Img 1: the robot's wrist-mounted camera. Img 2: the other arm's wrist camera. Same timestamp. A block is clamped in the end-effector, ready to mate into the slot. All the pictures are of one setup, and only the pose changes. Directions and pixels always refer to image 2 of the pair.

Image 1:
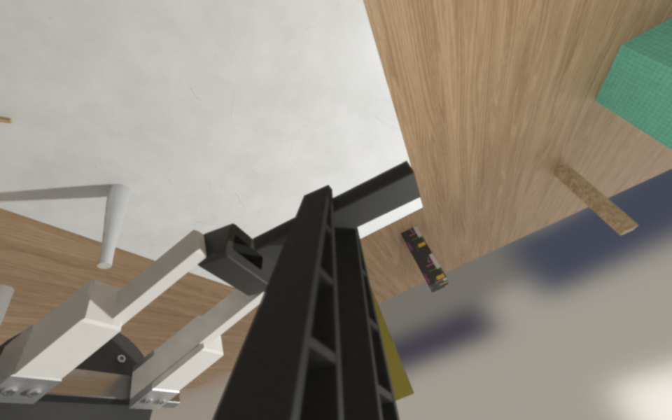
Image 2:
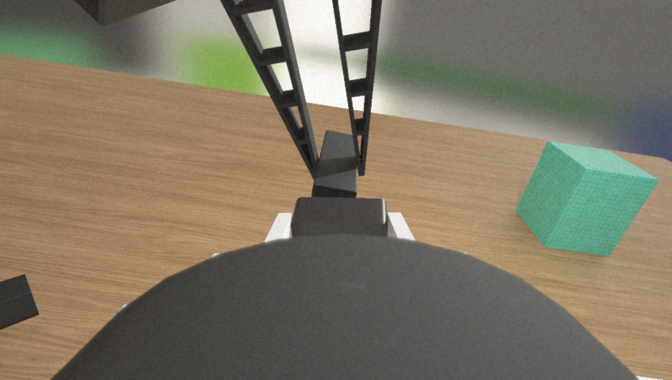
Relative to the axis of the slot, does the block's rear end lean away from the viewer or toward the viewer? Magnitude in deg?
9° away
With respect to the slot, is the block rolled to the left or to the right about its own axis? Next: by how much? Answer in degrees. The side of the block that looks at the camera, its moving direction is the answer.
11° right
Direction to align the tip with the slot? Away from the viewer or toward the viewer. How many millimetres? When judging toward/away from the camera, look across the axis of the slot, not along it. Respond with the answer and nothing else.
1.8 mm away
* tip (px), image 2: [334, 194]
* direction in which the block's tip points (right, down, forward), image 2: [-0.06, 0.50, -0.87]

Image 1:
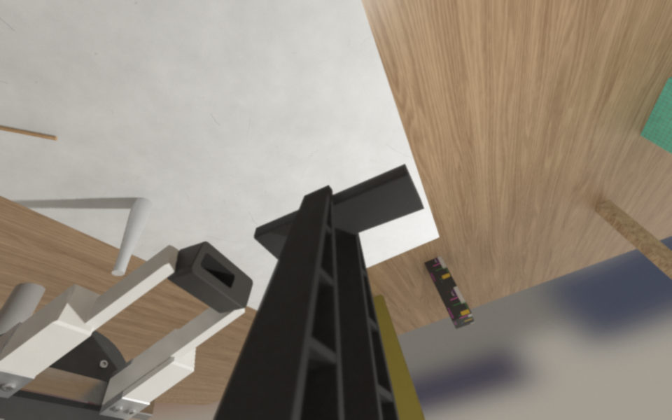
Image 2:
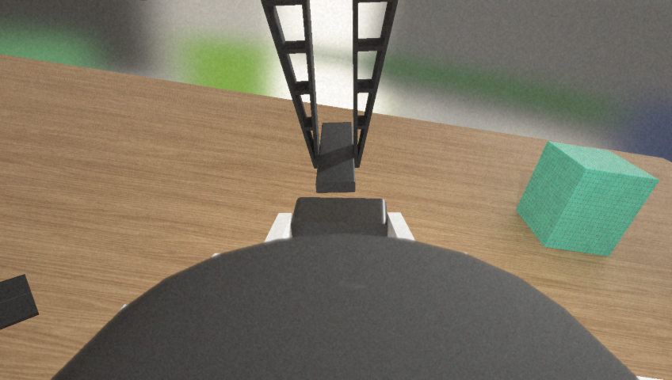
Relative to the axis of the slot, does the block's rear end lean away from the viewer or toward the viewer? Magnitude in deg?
3° away
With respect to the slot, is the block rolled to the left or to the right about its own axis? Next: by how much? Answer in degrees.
0°
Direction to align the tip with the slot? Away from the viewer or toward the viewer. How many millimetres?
8.1 mm toward
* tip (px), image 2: [335, 187]
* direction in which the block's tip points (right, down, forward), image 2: [-0.01, 0.59, -0.81]

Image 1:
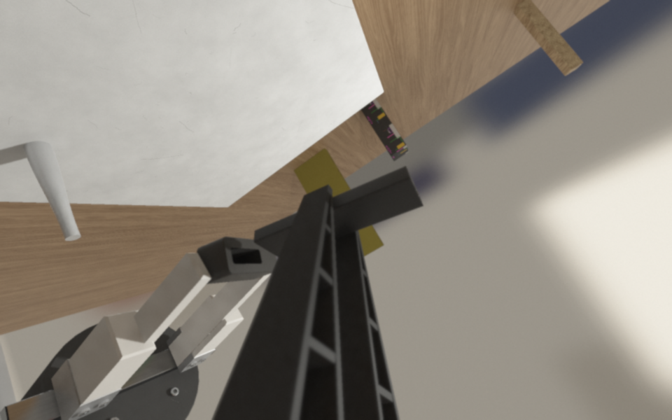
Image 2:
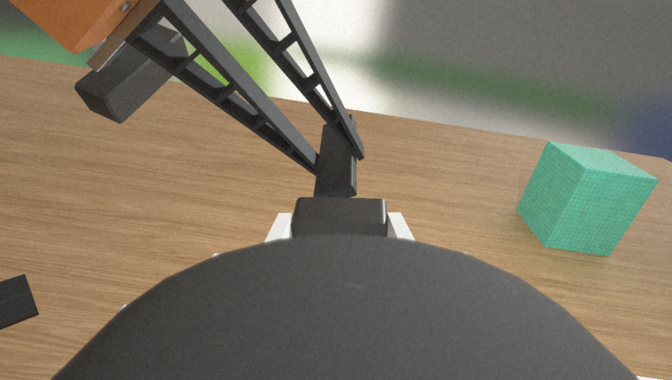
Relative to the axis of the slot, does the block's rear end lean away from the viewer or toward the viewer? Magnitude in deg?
0°
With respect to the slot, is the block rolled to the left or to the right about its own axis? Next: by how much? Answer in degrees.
22° left
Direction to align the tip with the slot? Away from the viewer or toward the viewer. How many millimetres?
1.5 mm toward
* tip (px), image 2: [334, 196]
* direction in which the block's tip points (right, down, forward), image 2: [-0.04, 0.63, -0.78]

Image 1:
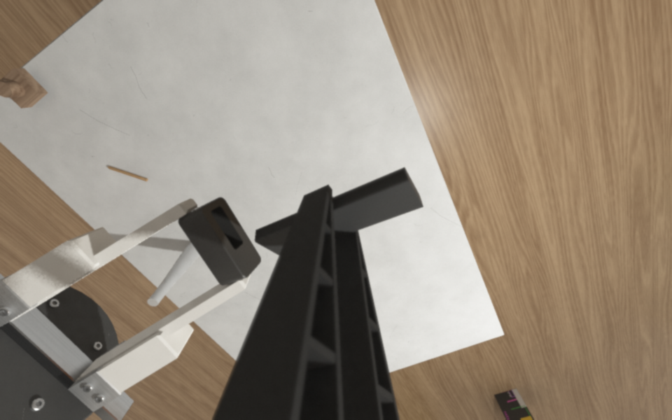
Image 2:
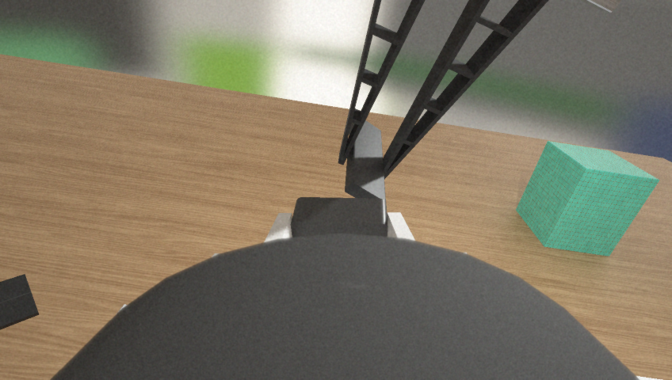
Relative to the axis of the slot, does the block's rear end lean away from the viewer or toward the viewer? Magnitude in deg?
1° away
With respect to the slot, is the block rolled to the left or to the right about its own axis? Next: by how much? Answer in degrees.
36° right
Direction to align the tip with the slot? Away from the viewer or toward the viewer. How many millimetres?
2.1 mm toward
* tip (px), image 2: [365, 196]
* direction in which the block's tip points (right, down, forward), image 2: [-0.07, 0.62, -0.79]

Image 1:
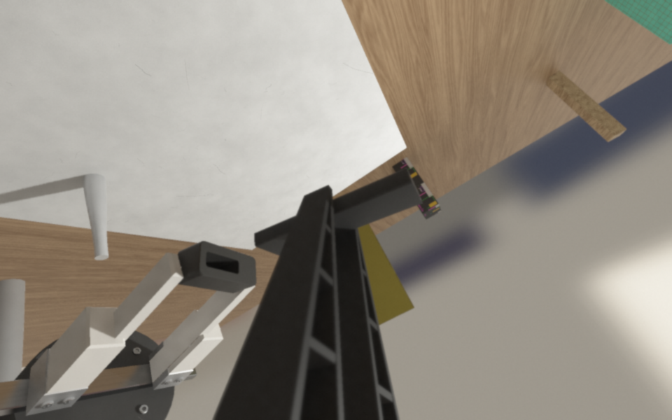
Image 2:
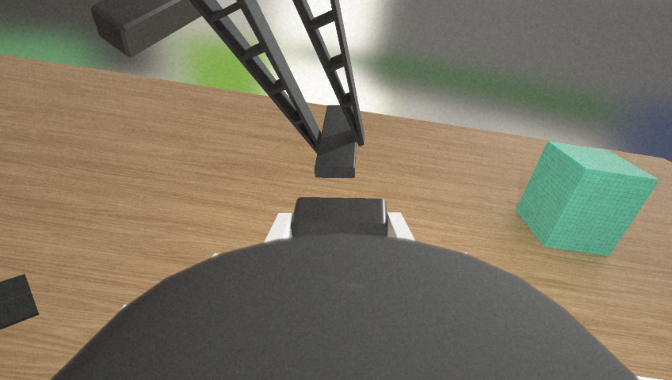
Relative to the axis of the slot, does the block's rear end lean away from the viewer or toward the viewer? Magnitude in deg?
0°
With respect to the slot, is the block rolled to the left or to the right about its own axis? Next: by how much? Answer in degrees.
0°
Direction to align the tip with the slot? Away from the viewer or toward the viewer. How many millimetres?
0.1 mm away
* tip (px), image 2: [334, 172]
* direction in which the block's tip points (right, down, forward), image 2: [-0.07, 0.63, -0.78]
